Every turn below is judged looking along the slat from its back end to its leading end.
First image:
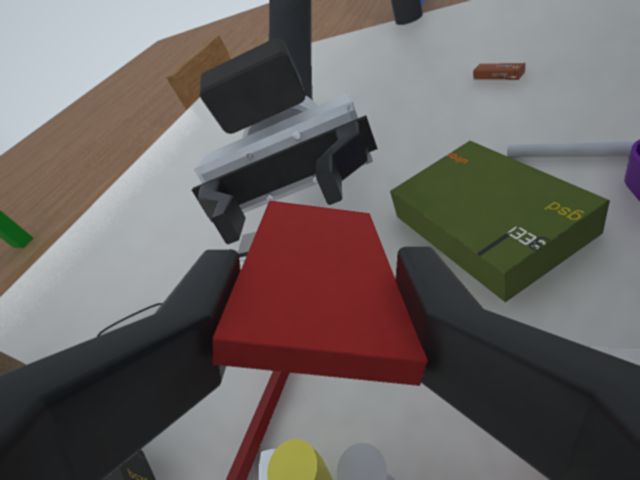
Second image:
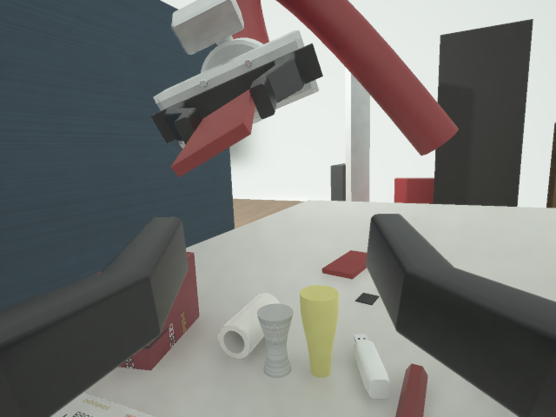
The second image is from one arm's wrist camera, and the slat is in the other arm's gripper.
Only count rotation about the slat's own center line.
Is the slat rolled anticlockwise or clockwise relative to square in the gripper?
Clockwise
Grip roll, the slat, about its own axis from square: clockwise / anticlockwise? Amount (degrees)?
Clockwise, 8 degrees
